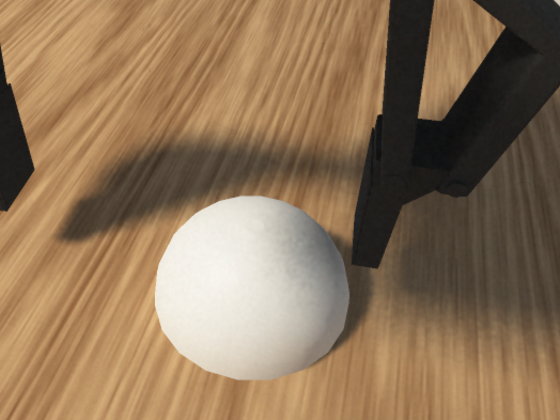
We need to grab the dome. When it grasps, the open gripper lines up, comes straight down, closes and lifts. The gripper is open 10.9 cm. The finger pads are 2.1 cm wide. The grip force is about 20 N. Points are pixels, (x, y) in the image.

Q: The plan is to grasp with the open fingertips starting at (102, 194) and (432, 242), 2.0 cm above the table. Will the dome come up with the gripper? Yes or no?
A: No
